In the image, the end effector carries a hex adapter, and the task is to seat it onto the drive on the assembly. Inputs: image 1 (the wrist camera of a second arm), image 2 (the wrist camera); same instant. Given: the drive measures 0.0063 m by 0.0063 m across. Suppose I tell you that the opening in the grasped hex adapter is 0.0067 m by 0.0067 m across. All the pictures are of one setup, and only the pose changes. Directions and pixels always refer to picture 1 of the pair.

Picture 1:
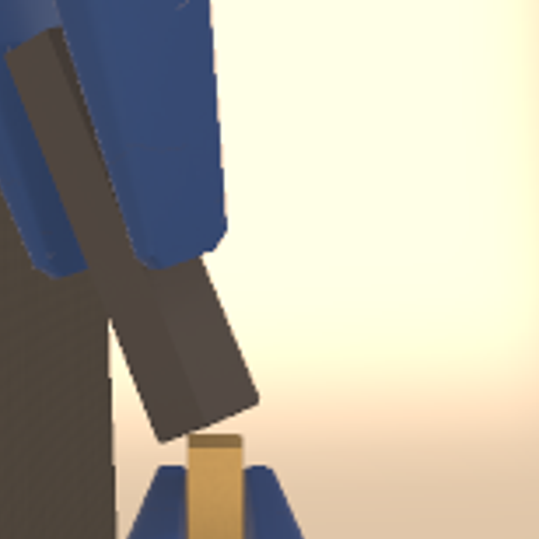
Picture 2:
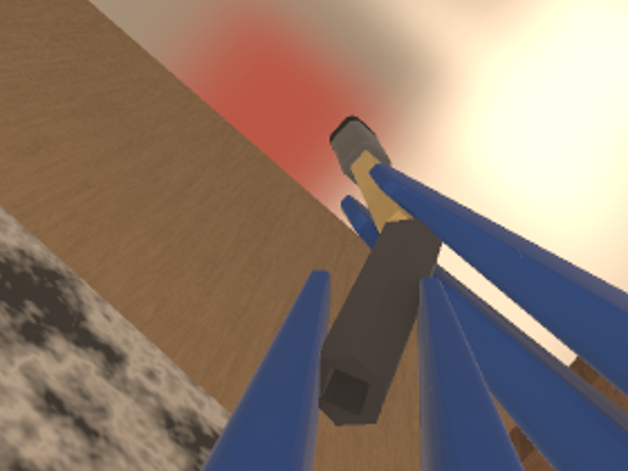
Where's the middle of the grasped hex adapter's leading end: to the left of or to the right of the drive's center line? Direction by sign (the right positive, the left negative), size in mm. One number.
-0.5
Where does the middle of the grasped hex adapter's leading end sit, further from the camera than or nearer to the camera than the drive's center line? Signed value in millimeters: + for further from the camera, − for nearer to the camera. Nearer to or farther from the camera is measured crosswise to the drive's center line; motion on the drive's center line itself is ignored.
-2.9
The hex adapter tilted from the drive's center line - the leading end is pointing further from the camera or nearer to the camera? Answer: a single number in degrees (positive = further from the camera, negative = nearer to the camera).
-11

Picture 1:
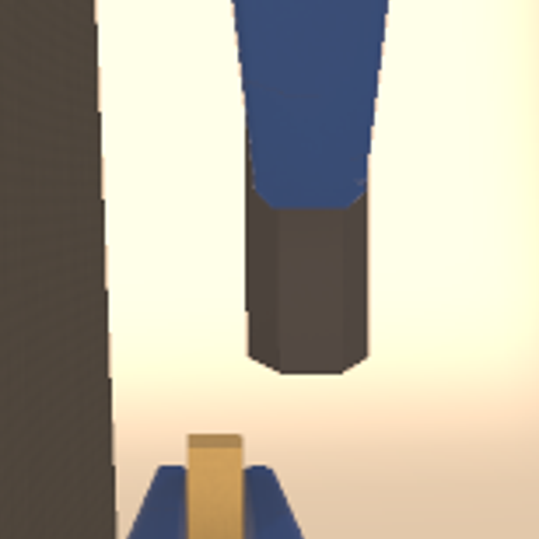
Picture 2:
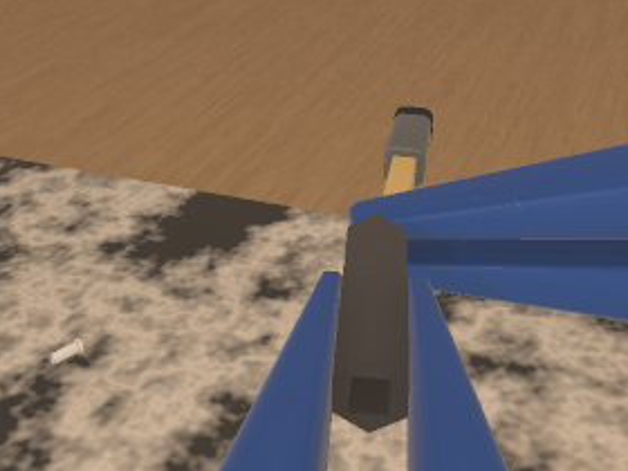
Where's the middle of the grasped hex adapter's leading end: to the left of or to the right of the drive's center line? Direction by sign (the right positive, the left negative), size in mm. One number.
10.6
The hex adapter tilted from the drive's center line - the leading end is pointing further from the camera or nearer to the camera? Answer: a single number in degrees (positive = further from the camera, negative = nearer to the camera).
6

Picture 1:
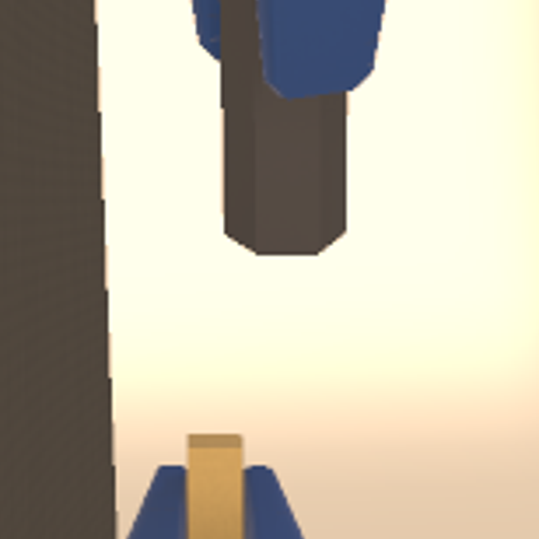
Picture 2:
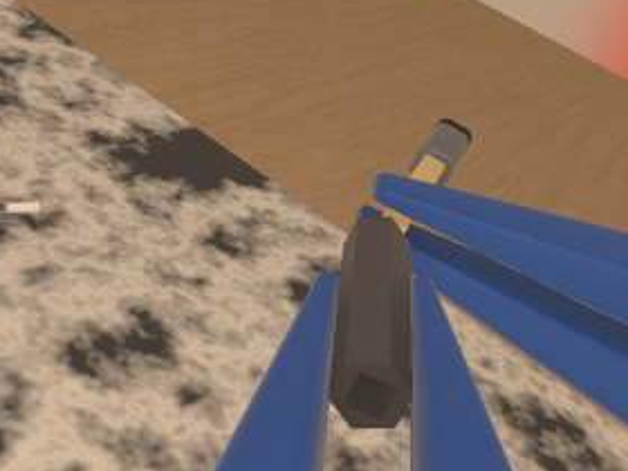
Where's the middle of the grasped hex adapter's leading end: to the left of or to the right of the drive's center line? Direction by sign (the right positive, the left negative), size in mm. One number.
8.1
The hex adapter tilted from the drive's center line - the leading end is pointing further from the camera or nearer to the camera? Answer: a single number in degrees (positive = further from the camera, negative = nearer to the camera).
15

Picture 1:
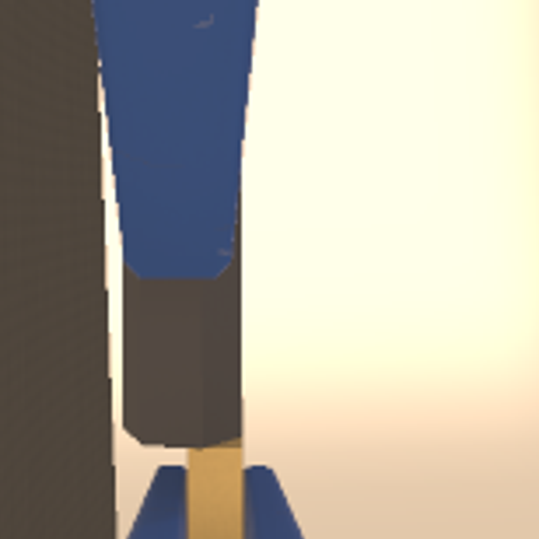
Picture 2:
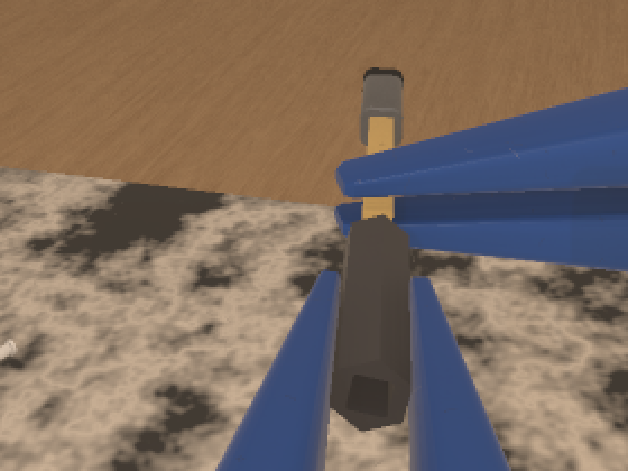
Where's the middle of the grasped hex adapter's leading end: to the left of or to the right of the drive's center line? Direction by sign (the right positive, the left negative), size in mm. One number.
-3.8
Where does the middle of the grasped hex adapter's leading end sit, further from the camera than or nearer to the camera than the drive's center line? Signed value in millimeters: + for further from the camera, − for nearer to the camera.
0.0
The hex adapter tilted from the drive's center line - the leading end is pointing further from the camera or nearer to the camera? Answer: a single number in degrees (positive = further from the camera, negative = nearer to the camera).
0

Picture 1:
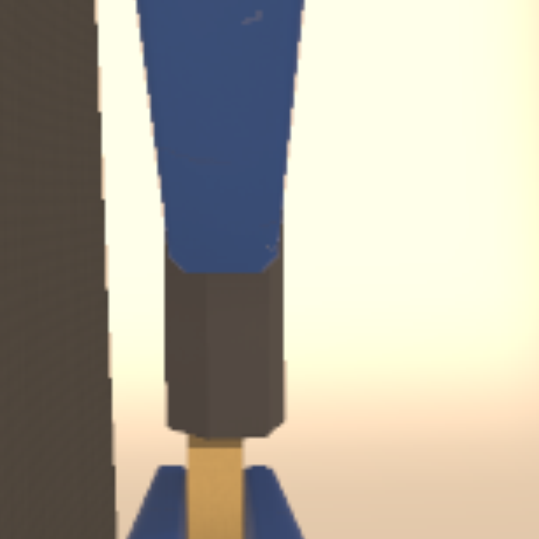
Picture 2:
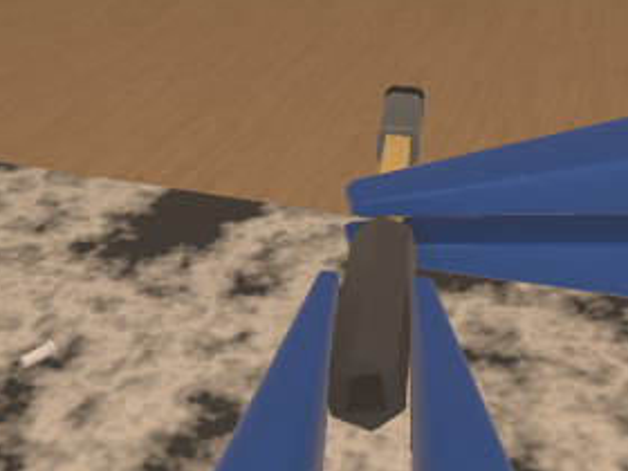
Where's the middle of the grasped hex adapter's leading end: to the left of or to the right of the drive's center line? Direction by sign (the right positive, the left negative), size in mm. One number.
1.2
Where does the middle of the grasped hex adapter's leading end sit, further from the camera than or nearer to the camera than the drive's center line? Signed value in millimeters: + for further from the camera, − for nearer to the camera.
-0.6
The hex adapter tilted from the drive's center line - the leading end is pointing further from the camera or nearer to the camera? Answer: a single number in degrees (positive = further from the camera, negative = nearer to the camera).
0

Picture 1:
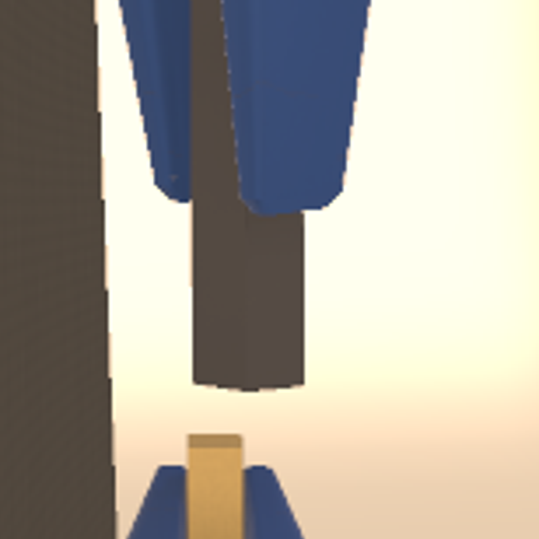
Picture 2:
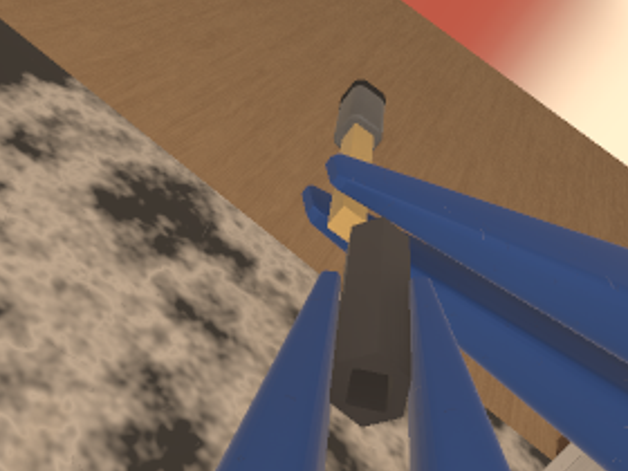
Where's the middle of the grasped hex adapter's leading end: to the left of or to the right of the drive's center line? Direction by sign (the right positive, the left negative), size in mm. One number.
3.9
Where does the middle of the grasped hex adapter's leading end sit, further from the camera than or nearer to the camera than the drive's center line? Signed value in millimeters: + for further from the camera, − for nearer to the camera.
-5.7
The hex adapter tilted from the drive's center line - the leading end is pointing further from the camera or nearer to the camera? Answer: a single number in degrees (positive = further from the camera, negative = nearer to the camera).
0
